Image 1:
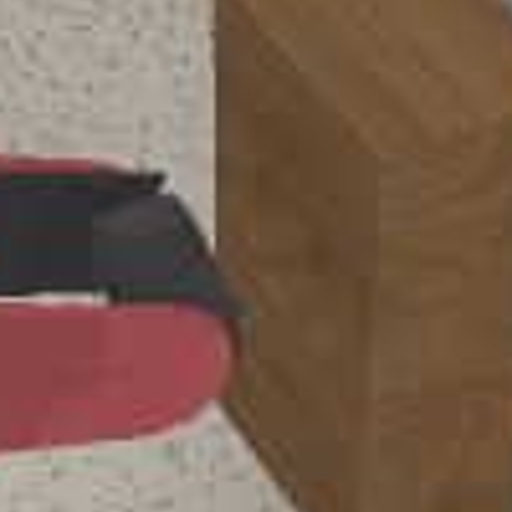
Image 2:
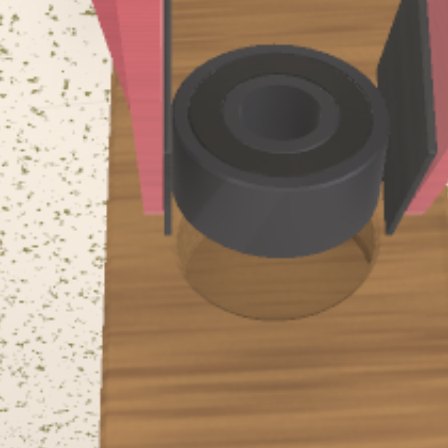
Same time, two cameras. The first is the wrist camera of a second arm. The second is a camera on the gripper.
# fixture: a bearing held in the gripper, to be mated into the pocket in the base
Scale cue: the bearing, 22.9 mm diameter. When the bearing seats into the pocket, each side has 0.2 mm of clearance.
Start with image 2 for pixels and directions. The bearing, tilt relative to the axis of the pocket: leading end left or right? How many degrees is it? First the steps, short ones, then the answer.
Leading end at (275,180)
10 mm back along its center line: (280,112)
If it were straight, that would be at (273,119)
The difference has a component of 7.0 px right
At about 9.6 px/mm, that's 7.0 / 9.6 = 0.7 mm
Its rear end leans asin(0.7 / 10) = 4° that way, so its leading end points left
=> left, 4°

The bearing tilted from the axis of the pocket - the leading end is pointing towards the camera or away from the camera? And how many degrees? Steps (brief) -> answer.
Leading end at (275,180)
10 mm back along its center line: (280,112)
If it were straight, that would be at (273,119)
The difference has a component of 6.8 px away from the camera
At about 7.11 px/mm, that's 6.8 / 7.11 = 1.0 mm
Its rear end leans asin(1.0 / 10) = 6° that way, so its leading end points towards the camera
=> towards, 6°

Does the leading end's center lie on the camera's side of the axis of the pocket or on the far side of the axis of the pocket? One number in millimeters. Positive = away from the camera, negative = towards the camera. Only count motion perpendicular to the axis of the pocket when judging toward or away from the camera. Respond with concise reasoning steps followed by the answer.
Image 2: leading end at (275,180), pocket at (275,233)
Image 1: leading end at (201,279), pocket at (290,258)
Let g be the gap along the axis, d the offset away from image 2's camera, and s the offset to the right in image 2
s ≈ 0.2 mm
In image 2 it looks 5.8 mm out along the axis: 0.61 g + 0.8 d = 5.8
In image 1 it looks 11.0 mm out along the axis: 0.93 g + 0.28 d + 0.22 s = 11.0
Solving: g = 12.5 mm, d = -2.2 mm
=> -2.2

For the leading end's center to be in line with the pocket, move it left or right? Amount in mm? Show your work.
Leading end at (275,180), pocket at (275,233)
Gap along the axis ≈ 12.4 mm
Pushed straight in, it lands at (277,247)
Its miss has a component of 1.6 px right
Scale that way ≈ 8.58 px/mm
Offset = 1.6 / 8.58 = 0.2 mm
=> left, 0.2 mm
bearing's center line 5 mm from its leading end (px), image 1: (163,294)
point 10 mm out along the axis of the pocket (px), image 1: (219,285)
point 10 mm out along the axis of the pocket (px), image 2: (273,179)
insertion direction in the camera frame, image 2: [0.08, 0.65, 0.75]
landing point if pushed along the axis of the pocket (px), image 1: (290,245)
